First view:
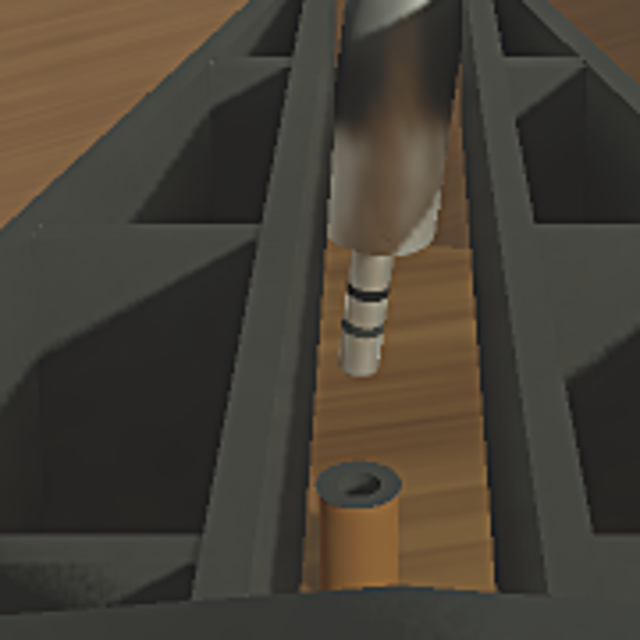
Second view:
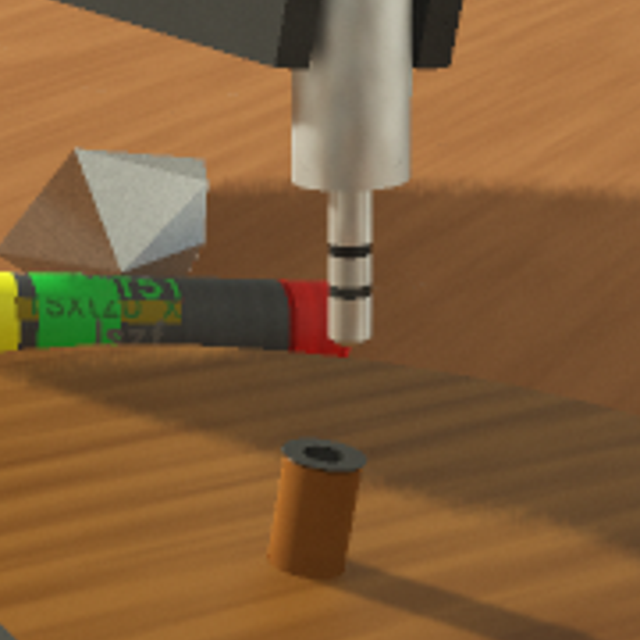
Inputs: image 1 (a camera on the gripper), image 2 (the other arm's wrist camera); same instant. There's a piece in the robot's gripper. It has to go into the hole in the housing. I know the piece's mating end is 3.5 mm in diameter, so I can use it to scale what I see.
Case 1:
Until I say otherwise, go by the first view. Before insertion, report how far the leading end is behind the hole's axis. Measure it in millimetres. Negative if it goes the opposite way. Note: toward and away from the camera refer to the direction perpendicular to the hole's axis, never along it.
0.8
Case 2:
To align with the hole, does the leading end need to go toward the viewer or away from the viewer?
toward
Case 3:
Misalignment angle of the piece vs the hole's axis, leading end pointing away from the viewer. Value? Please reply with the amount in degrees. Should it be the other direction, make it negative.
6
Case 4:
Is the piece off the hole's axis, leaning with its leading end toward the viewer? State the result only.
no
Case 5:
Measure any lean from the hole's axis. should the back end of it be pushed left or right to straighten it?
left
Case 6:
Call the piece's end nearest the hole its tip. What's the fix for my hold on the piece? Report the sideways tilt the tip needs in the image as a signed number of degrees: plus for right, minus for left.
7°
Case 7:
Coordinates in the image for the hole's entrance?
(358, 484)
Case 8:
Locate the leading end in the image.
(357, 368)
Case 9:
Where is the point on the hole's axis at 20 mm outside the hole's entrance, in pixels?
(357, 270)
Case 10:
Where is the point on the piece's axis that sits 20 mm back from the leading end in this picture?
(385, 160)
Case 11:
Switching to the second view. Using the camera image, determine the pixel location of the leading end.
(349, 342)
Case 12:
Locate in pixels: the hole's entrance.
(324, 454)
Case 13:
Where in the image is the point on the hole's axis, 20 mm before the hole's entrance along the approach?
(362, 231)
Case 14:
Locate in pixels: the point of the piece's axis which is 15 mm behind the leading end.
(350, 166)
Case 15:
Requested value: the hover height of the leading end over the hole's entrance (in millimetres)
10.5
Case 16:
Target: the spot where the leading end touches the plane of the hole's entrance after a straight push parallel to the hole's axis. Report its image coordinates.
(330, 458)
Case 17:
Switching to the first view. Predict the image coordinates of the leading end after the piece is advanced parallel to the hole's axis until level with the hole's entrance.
(357, 479)
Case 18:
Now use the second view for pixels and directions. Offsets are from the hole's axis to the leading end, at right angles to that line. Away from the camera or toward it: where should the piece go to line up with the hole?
Away from it
